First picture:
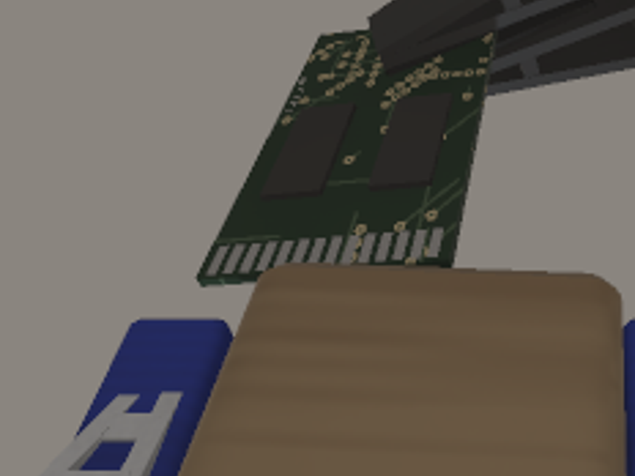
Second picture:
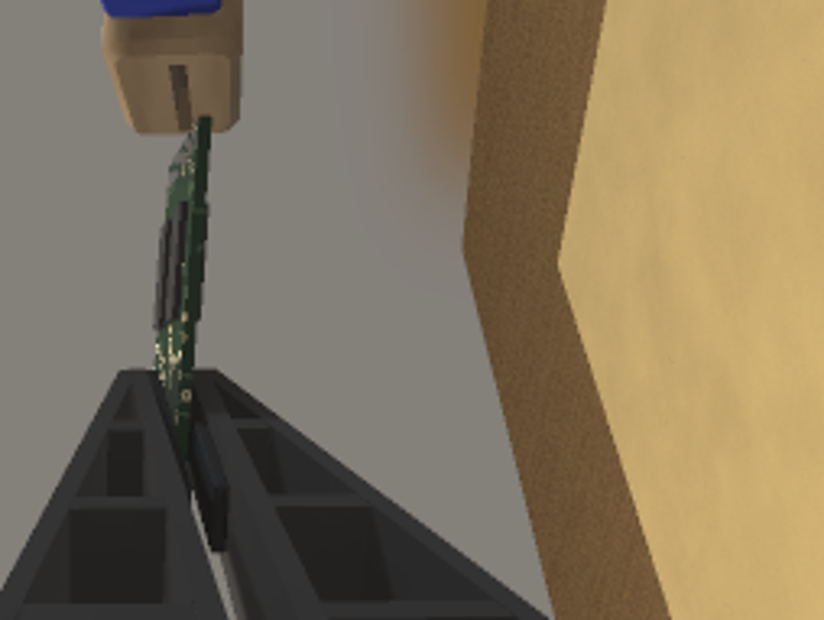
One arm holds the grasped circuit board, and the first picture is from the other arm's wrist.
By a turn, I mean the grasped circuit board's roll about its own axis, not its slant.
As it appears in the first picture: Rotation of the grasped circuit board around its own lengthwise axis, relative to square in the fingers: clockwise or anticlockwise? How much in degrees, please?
0 degrees

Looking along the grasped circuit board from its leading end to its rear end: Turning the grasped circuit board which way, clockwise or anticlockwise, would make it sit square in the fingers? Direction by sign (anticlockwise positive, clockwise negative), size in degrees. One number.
0
